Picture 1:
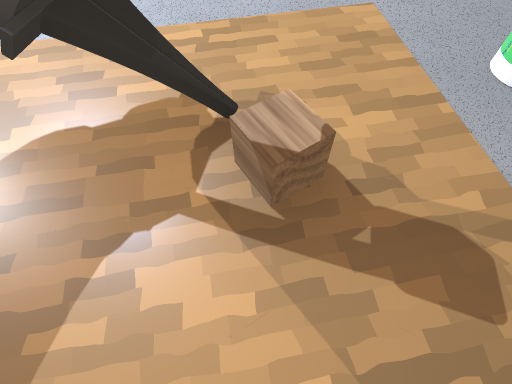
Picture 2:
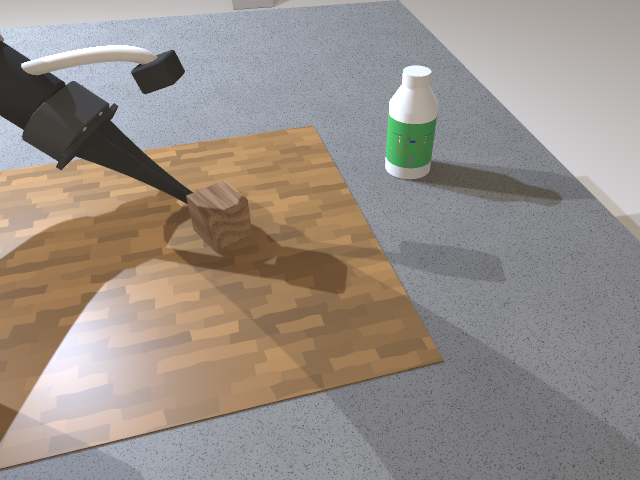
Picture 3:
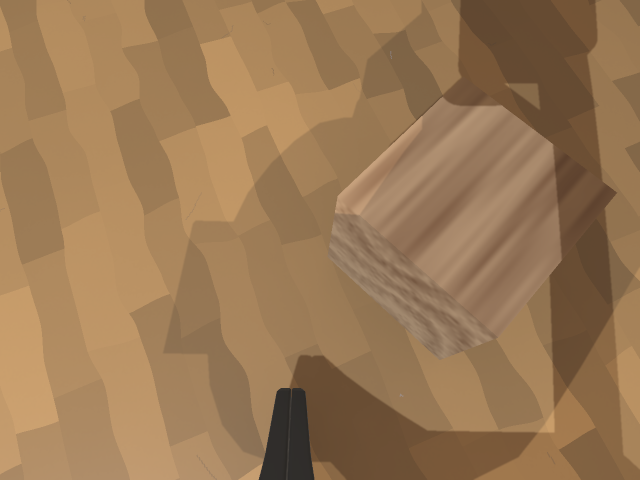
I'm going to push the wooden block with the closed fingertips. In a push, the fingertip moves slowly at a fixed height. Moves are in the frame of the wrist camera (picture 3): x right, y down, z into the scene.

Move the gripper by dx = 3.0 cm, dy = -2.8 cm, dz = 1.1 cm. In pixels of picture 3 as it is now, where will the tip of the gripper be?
(398, 290)

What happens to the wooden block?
It slides along with almost no turn.
